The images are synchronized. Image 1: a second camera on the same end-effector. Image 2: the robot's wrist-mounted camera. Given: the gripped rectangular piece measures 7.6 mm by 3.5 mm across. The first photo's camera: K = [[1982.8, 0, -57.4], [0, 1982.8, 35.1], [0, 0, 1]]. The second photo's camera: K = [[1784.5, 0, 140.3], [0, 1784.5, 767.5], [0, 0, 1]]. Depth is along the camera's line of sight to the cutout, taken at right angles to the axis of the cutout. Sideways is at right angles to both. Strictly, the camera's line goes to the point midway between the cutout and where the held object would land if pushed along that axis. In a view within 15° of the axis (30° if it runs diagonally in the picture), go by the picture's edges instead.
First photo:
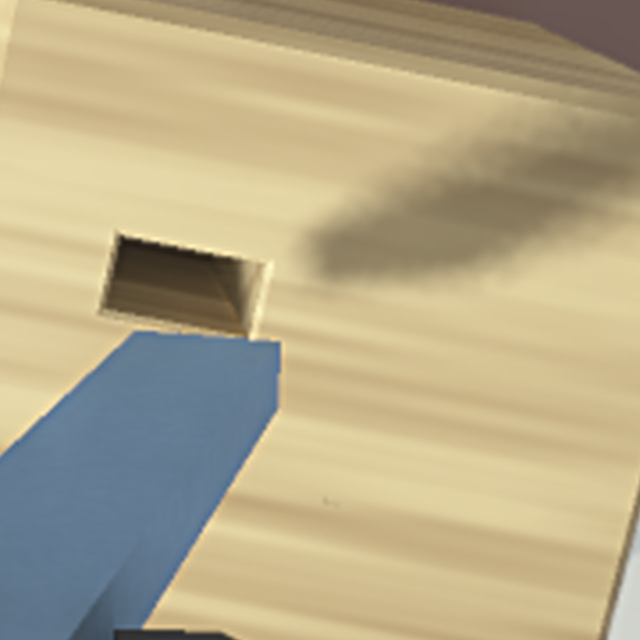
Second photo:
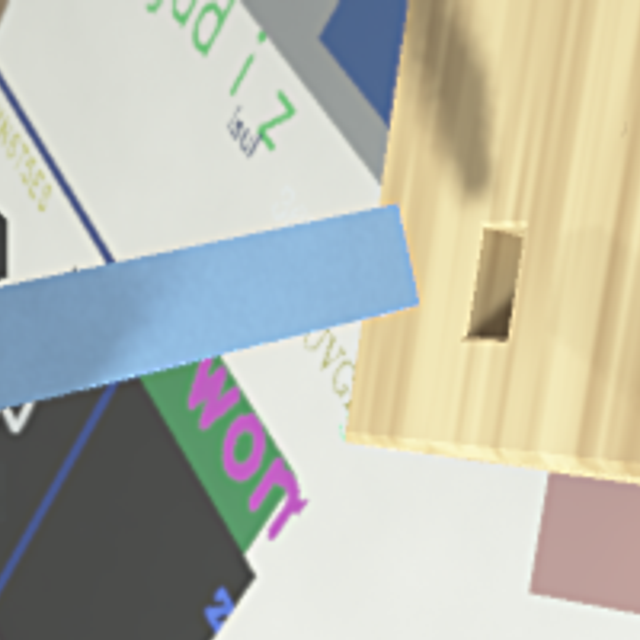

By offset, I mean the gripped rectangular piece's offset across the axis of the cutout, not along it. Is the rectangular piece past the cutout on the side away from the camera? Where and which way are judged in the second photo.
No

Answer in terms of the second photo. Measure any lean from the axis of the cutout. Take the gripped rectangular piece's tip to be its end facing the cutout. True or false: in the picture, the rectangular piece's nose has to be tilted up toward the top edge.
False

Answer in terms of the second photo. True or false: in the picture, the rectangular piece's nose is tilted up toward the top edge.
True

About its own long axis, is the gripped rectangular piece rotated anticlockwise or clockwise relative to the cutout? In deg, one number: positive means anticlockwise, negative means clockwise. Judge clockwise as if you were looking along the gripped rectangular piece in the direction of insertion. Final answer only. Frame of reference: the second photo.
11.5

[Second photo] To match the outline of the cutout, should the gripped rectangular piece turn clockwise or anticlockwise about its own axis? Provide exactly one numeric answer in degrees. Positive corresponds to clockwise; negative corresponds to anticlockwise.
11.5

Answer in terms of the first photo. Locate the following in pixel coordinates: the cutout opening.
[185, 288]

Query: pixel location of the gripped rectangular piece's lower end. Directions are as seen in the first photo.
[206, 368]

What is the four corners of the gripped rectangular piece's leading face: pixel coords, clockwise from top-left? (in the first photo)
[135, 329], [280, 341], [279, 407], [134, 394]

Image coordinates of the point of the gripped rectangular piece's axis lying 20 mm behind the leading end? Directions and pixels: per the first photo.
[120, 471]

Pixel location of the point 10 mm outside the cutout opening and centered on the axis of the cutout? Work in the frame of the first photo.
[209, 338]

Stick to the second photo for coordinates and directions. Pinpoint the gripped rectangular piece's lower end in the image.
[394, 259]

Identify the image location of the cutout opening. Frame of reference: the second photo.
[492, 281]

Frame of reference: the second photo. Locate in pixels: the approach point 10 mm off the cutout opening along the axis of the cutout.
[403, 261]

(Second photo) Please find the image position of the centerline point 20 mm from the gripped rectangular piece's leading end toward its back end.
[182, 307]

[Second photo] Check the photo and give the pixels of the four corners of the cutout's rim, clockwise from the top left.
[481, 226], [522, 225], [504, 337], [464, 335]

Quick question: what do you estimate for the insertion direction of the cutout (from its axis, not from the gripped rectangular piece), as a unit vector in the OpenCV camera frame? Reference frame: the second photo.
[0.81, 0.00, 0.59]

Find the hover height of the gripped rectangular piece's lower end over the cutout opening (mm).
11.9

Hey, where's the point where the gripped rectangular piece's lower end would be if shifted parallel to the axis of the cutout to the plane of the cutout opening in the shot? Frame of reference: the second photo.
[502, 283]

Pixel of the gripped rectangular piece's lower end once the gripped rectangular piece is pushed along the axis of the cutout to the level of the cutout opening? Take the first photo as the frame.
[179, 305]

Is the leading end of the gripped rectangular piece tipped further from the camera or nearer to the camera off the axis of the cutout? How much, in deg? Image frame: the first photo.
11.6° further

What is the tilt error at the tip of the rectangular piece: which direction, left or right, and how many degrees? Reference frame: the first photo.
Right, 14.6°
